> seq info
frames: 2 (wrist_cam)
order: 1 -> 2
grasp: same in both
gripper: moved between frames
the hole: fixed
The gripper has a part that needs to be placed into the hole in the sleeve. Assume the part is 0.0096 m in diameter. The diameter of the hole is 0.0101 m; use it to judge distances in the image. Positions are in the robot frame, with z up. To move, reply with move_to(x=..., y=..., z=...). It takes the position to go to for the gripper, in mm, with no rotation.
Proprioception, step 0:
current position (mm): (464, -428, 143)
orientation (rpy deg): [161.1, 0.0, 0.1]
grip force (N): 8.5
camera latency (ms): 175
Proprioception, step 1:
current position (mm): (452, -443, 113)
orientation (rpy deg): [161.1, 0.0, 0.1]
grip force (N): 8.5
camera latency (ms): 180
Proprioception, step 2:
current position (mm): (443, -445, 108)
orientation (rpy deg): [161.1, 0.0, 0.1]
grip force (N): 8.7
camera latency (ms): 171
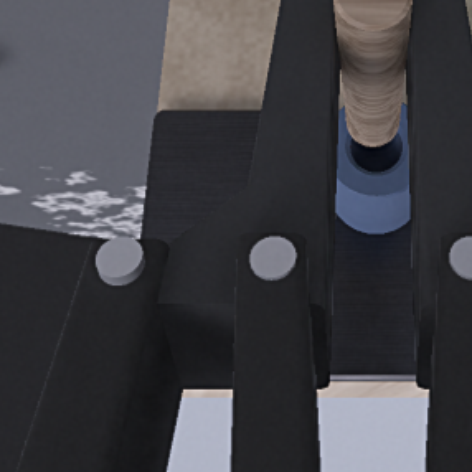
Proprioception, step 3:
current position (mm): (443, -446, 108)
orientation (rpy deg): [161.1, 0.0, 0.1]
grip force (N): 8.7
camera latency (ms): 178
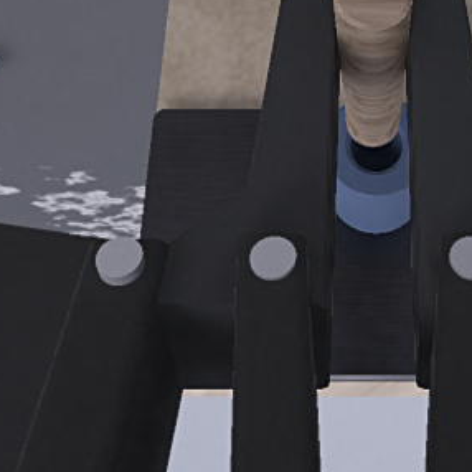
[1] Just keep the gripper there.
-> move_to(x=443, y=-446, z=108)
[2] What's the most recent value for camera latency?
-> 178 ms
